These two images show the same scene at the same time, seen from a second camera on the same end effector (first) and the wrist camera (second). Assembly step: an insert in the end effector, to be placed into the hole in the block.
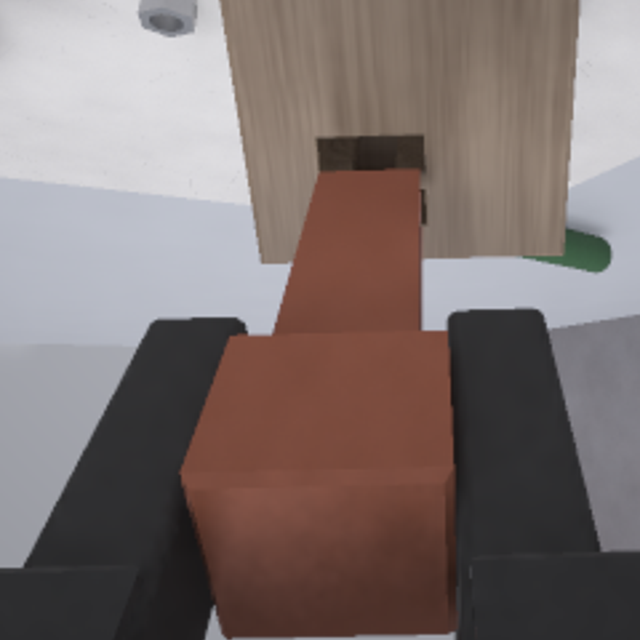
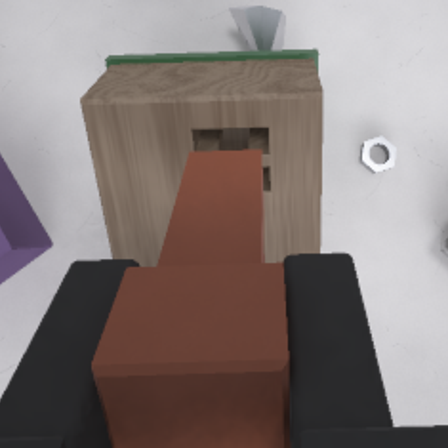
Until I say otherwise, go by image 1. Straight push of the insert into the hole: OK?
Yes. It's lined up and straight, so slide it straight in.
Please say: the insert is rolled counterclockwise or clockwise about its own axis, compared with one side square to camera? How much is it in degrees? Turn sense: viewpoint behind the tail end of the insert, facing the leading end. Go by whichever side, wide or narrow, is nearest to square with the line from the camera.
Counterclockwise, 10°
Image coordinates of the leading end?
[372, 212]
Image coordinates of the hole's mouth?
[373, 183]
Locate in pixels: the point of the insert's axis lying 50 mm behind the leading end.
[343, 443]
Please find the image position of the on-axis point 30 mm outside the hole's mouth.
[361, 278]
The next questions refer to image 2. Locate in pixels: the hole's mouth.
[232, 162]
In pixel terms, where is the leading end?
[227, 181]
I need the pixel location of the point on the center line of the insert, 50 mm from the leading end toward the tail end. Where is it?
[208, 344]
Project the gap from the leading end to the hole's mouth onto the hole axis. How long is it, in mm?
10.3 mm
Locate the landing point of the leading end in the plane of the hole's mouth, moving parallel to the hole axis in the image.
[230, 161]
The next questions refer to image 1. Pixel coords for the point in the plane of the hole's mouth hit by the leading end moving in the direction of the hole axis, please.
[375, 184]
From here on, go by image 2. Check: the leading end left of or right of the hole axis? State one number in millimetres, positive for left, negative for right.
+0.6
